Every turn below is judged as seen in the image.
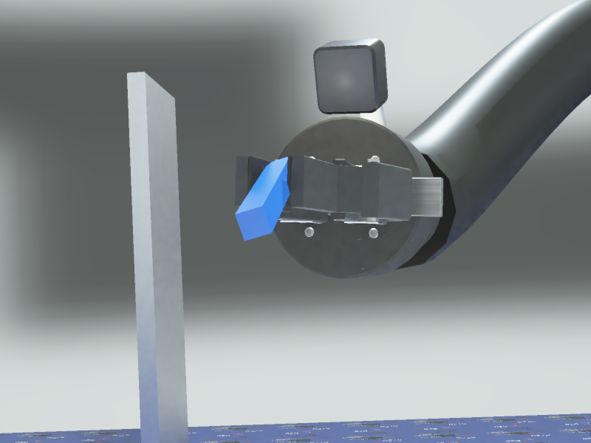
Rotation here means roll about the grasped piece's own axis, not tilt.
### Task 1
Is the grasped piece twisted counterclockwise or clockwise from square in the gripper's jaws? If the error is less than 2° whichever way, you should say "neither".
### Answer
counterclockwise
